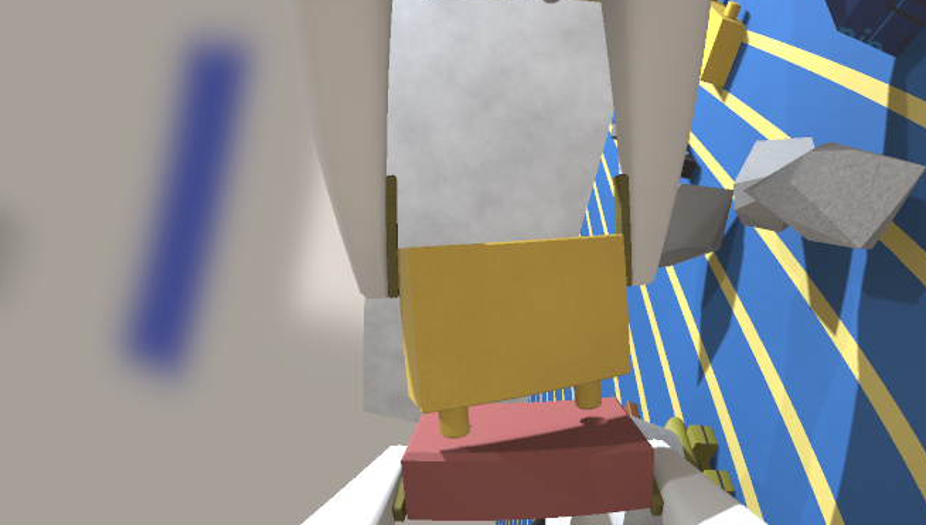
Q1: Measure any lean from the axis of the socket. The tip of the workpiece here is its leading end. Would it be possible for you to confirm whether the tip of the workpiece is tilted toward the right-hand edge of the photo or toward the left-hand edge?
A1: It is tilted toward the right-hand edge.

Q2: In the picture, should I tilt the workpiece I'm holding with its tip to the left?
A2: Yes

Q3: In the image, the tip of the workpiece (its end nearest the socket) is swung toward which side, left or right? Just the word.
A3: right

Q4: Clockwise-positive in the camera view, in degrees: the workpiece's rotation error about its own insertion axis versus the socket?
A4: -22.0°

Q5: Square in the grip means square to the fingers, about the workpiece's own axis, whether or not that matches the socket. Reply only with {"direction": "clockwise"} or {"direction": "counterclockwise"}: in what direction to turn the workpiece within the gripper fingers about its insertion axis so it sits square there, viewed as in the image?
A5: {"direction": "clockwise"}

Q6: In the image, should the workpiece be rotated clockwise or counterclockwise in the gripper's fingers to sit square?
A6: clockwise

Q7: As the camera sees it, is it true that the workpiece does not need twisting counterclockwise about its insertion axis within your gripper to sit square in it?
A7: Yes

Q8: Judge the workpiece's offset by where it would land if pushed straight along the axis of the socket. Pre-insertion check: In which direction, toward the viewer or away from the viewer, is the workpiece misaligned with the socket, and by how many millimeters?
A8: Toward the viewer, 7.7 mm
